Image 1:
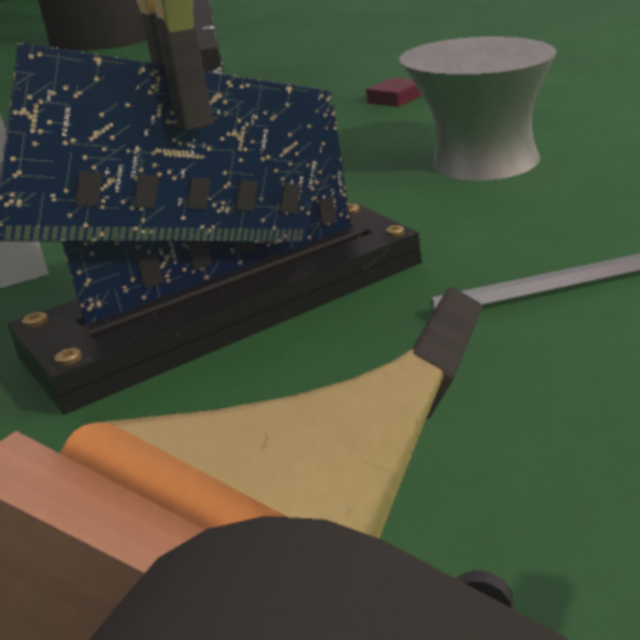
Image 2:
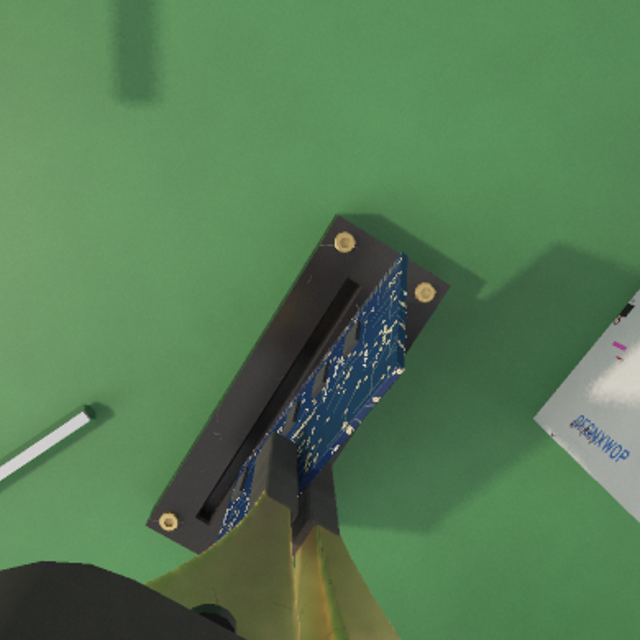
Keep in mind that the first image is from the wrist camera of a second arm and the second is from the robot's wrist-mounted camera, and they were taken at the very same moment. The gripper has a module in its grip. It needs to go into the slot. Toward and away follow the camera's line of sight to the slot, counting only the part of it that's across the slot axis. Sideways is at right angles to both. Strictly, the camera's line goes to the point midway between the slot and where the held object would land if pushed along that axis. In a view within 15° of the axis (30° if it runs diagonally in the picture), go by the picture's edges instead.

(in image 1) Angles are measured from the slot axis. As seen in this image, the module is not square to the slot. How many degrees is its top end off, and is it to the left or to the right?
18.7 degrees, to the right
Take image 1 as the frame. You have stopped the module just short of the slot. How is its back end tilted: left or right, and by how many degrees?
Right, 18.7°
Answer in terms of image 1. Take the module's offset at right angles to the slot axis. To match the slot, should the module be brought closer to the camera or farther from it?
Farther
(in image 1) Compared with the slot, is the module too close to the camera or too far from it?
Too close
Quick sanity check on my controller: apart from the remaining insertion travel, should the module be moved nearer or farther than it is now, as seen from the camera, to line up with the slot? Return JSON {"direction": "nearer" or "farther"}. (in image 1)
{"direction": "farther"}
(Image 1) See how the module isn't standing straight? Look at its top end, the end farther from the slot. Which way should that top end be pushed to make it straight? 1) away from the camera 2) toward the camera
2
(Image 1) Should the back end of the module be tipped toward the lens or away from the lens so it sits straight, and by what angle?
Toward the lens, 8.7°
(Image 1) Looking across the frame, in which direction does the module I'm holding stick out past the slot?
To the left.
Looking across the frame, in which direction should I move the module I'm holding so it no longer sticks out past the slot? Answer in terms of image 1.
To the right.
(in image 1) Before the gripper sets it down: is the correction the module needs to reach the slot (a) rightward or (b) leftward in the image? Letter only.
a
